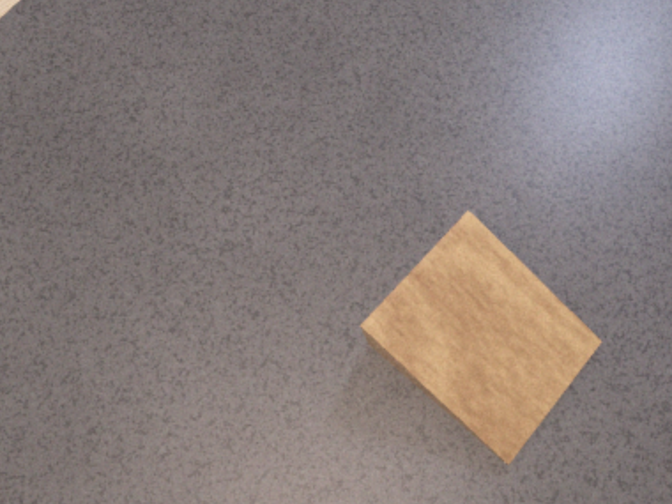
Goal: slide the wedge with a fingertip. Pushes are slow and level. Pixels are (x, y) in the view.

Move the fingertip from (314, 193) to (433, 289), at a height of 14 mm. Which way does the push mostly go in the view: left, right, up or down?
right

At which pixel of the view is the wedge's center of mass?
(468, 323)

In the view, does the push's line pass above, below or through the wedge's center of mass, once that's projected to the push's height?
Through it

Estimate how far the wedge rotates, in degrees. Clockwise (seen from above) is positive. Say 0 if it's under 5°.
0
